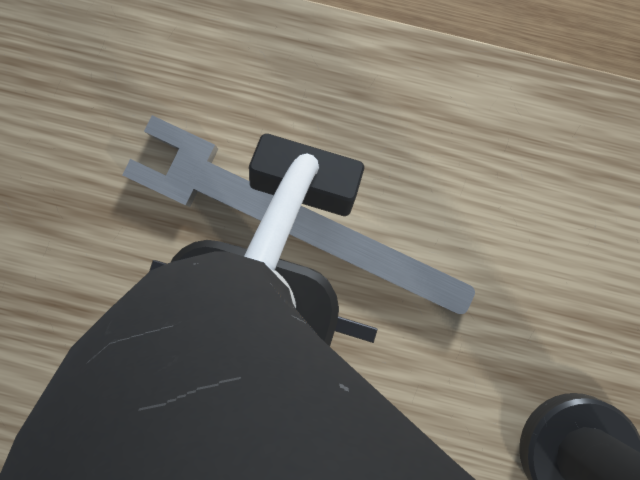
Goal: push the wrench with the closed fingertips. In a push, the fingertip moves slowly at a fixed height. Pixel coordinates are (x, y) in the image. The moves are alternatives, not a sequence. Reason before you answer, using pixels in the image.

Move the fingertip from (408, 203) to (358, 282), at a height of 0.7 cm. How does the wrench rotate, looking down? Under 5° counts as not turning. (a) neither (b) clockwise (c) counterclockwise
Center of mass: (287, 216)
Looking along the push, its line passes 7.6 cm left of the center of mass.
Pushing on the left turns it clockwise.
Answer: b

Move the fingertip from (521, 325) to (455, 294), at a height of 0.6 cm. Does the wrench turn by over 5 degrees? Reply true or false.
Center of mass: (287, 216)
Looking along the push, its line passes 0.1 cm right of the center of mass.
That leaves almost no lever to turn it.
Answer: false

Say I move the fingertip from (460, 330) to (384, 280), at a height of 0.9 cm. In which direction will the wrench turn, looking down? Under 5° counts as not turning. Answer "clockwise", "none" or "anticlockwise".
Center of mass: (287, 216)
The line of the push goes through the center of mass.
That leaves almost no lever to turn it.
Answer: none

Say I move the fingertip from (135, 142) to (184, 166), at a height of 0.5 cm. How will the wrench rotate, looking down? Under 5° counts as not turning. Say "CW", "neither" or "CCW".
Center of mass: (287, 216)
The line of the push goes through the center of mass.
That leaves almost no lever to turn it.
Answer: neither

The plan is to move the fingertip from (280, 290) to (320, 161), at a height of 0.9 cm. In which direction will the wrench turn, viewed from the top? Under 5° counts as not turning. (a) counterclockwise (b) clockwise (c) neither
Center of mass: (287, 216)
Looking along the push, its line passes 1.2 cm right of the center of mass.
Pushing on the right turns it counterclockwise.
Answer: a
